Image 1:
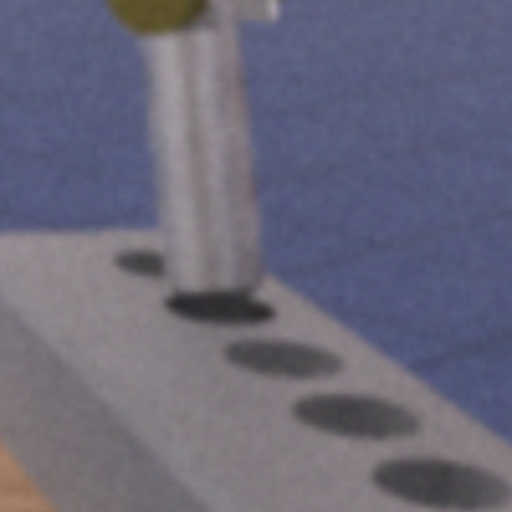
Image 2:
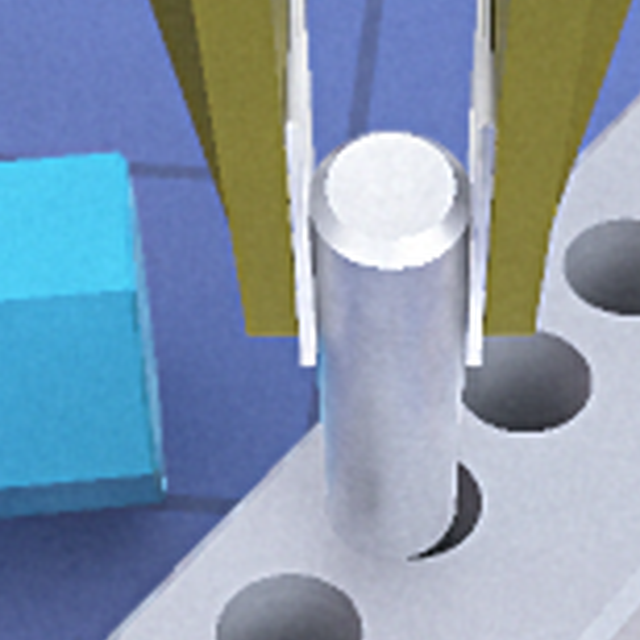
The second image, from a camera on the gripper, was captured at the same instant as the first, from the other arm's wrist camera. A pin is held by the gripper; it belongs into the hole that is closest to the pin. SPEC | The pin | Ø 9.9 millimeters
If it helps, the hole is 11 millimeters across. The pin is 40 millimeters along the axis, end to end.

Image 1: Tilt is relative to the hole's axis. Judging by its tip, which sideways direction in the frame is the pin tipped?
Right
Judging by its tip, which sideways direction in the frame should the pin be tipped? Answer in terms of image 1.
Left
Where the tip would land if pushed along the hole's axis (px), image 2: (390, 516)
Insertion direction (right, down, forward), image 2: [0.00, 0.51, 0.86]
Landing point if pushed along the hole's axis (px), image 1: (216, 302)
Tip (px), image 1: (216, 293)
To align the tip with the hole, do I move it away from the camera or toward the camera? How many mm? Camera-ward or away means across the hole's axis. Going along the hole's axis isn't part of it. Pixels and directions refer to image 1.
2.1 mm toward
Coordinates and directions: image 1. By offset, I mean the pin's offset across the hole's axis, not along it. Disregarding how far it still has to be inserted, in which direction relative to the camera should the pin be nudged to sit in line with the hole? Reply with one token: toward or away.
toward
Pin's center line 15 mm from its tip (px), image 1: (200, 136)
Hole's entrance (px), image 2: (411, 502)
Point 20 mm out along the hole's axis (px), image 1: (227, 100)
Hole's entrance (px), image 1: (220, 308)
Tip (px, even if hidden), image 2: (390, 509)
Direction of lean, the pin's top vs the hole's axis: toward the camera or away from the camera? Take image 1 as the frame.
Away
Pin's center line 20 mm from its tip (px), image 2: (390, 366)
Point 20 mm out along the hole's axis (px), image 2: (412, 319)
